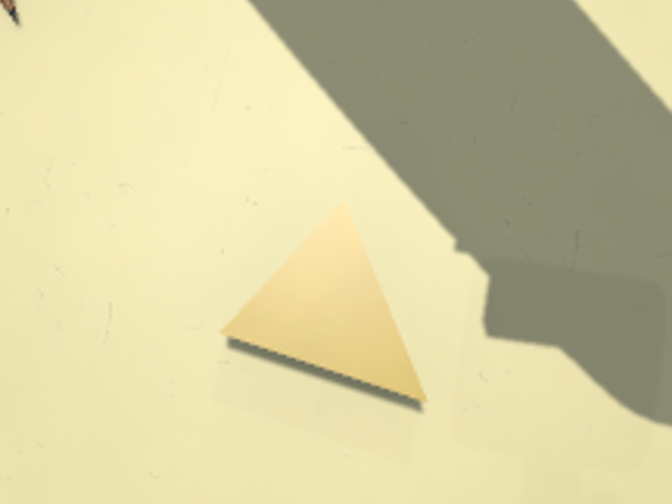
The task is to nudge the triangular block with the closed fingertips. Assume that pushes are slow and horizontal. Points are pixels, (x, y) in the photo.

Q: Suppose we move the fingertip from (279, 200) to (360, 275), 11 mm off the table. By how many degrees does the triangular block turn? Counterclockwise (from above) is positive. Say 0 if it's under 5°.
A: -49
